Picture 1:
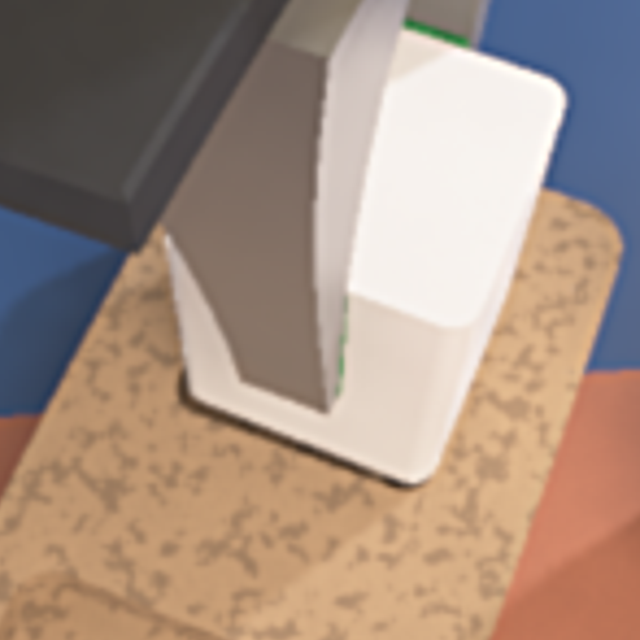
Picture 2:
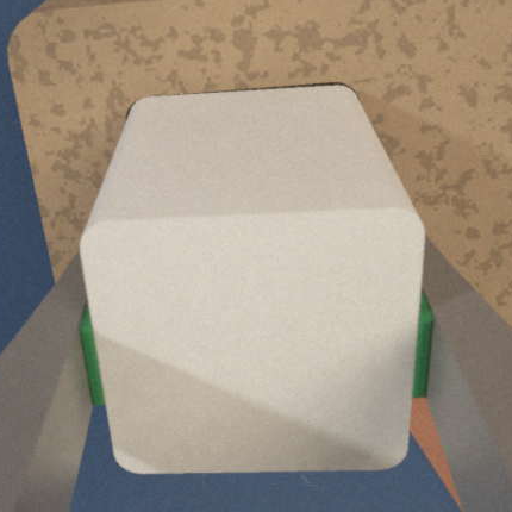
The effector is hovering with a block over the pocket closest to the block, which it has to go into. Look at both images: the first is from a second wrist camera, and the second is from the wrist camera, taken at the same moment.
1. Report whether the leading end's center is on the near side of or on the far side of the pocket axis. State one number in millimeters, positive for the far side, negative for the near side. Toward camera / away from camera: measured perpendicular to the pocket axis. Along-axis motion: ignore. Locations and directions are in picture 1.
-1
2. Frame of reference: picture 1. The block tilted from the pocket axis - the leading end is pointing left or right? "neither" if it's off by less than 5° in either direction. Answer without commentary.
neither
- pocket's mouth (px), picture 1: [342, 336]
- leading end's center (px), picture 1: [352, 332]
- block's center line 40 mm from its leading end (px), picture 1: [365, 193]
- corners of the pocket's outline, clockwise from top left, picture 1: [271, 193], [509, 275], [422, 499], [165, 403]
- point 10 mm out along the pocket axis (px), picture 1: [344, 306]
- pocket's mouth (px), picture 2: [246, 197]
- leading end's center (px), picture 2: [246, 195]
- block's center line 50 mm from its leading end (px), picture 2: [253, 352]
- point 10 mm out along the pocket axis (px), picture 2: [247, 219]
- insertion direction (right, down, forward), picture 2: [0.06, -0.46, 0.88]
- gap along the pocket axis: 3 mm
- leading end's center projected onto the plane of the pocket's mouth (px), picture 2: [246, 189]
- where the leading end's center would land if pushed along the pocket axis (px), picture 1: [351, 340]
